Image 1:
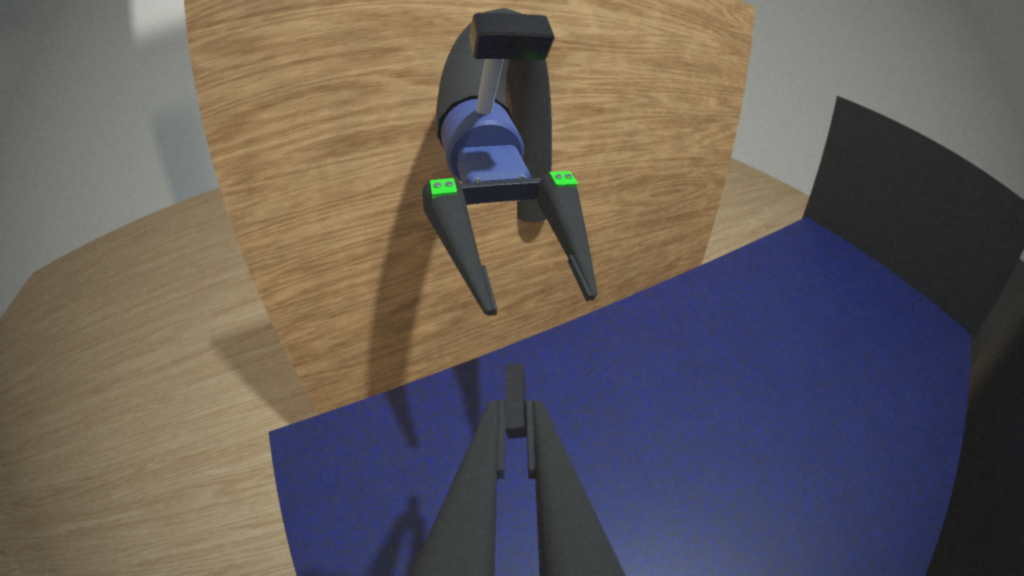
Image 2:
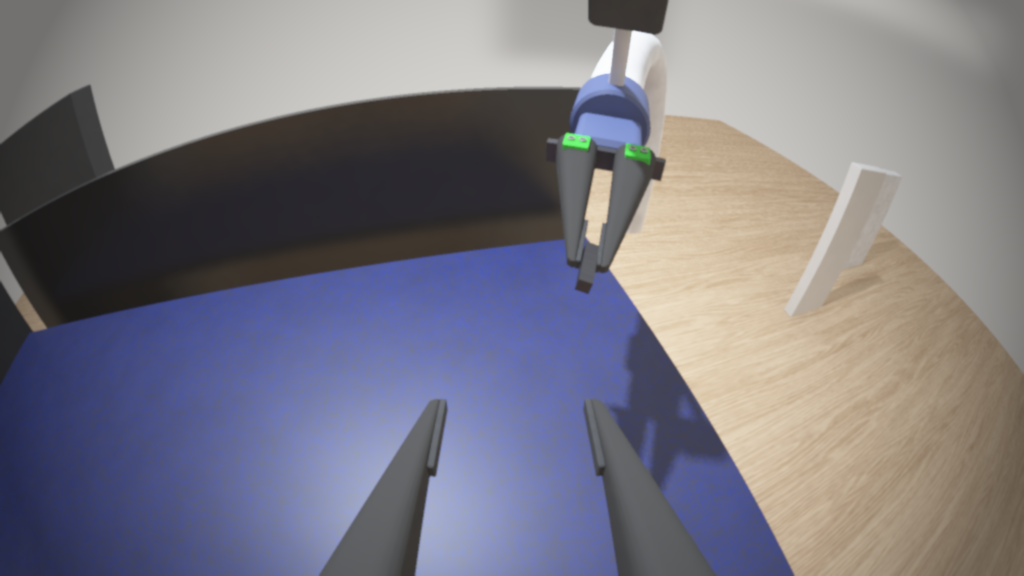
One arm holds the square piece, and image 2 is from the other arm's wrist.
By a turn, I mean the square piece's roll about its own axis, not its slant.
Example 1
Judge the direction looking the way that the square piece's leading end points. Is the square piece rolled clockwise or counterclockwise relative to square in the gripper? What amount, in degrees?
counterclockwise, 10 deg
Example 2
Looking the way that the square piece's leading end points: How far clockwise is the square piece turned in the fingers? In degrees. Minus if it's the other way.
-10
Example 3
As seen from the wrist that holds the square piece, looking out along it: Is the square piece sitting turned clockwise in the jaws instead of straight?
no
